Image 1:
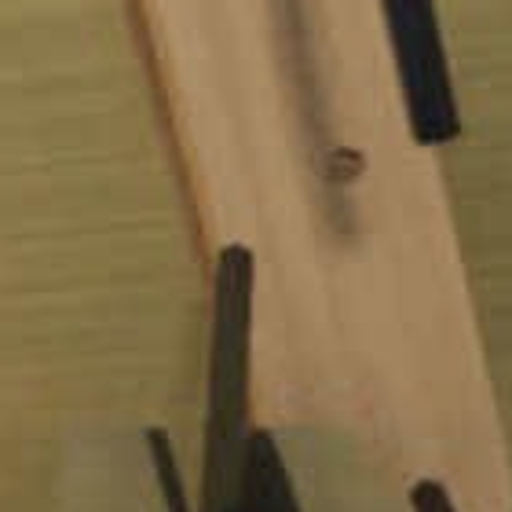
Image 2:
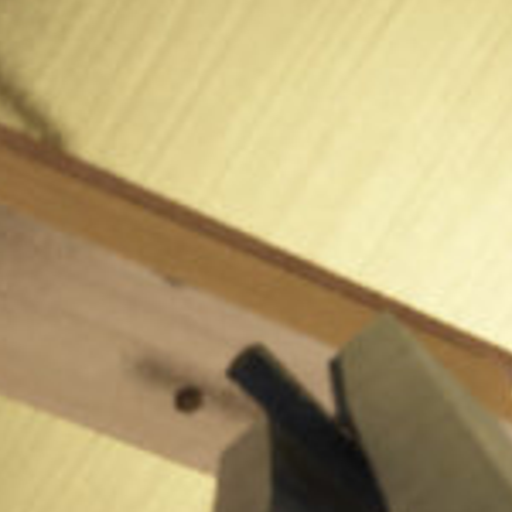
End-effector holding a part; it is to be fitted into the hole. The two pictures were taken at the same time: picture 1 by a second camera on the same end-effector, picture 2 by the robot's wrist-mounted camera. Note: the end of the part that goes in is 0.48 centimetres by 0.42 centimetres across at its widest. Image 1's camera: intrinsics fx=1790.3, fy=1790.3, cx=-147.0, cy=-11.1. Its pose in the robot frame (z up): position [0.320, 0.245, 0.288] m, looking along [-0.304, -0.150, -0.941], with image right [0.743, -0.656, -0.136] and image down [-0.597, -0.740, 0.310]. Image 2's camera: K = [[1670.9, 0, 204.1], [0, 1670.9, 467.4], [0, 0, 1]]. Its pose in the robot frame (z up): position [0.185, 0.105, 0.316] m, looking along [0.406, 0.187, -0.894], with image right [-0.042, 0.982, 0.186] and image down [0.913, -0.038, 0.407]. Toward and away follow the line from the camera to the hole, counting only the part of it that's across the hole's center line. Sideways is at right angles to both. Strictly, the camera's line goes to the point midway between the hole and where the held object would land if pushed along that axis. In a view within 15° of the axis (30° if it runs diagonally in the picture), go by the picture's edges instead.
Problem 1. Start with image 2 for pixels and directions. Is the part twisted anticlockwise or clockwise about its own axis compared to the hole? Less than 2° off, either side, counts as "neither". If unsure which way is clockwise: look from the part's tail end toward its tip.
Clockwise
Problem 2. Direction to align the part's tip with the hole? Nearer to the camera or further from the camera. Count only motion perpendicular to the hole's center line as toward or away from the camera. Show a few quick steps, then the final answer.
Image 2: tip at (255, 356), hole at (188, 400)
Image 1: tip at (236, 258), hole at (346, 165)
Let g be the gap along the axis, d the offset away from image 2's camera, and s the offset to the right in image 2
s ≈ 11.7 mm
In image 2 it looks -3.8 mm out along the axis: 0.49 g + 0.87 d - 0.04 s = -3.8
In image 1 it looks 2.6 mm out along the axis: 0.44 g - 0.38 d - 0.82 s = 2.6
Solving: g = 16.4 mm, d = -13.1 mm
Answer: Further
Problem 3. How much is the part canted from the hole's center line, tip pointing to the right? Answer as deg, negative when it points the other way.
-7
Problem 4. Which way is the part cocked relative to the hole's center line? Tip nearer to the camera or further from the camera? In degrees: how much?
Further, 12°
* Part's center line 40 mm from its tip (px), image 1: (223, 465)
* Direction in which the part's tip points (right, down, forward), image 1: [0.22, -0.38, 0.90]
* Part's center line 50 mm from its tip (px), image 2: (346, 454)
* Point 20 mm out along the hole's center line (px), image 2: (205, 464)
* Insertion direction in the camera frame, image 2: [-0.13, -0.51, 0.85]
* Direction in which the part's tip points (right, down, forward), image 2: [-0.19, -0.29, 0.94]
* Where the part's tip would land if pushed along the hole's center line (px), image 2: (238, 308)
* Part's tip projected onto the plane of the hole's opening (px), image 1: (211, 203)
